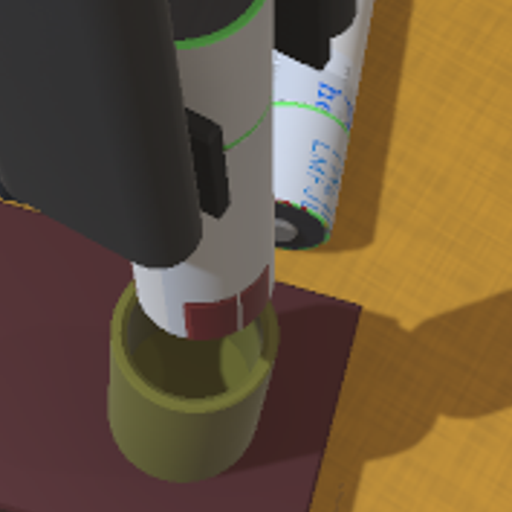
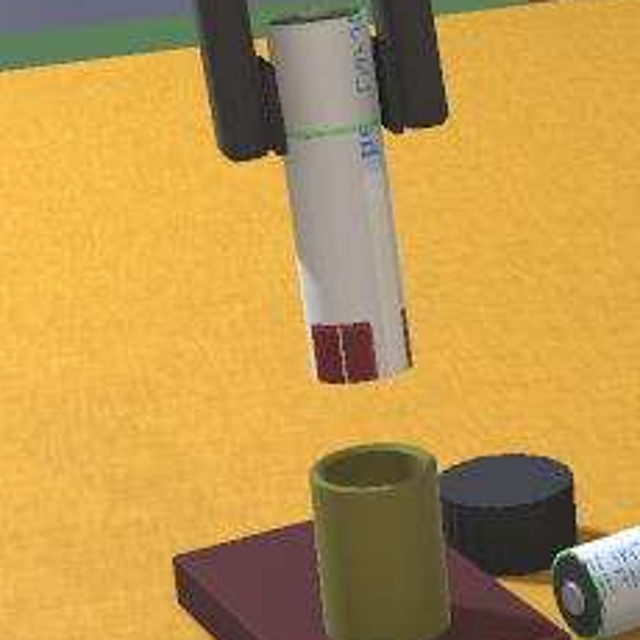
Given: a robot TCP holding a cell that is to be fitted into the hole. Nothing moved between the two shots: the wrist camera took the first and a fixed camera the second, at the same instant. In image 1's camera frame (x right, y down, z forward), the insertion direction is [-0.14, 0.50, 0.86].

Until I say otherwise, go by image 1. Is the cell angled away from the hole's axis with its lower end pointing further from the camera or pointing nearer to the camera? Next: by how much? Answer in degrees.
nearer, 1°
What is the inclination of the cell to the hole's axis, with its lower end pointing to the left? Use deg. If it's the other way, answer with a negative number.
-6
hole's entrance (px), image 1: x=195, y=331
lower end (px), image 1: x=204, y=277
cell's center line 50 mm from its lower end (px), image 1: x=185, y=58
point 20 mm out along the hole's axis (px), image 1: x=204, y=271
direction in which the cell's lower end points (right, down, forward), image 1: [-0.03, 0.53, 0.85]
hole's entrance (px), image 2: x=372, y=465
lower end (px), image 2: x=363, y=371
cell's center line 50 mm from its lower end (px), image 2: x=326, y=100
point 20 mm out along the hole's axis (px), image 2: x=362, y=364
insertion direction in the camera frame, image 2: [0.10, 0.94, 0.34]
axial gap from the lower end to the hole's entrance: 18.5 mm
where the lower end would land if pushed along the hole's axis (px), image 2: x=372, y=465
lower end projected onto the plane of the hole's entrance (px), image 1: x=196, y=331
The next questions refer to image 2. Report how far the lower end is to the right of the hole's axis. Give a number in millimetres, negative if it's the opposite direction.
0.0
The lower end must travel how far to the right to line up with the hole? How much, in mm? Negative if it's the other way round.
0.0
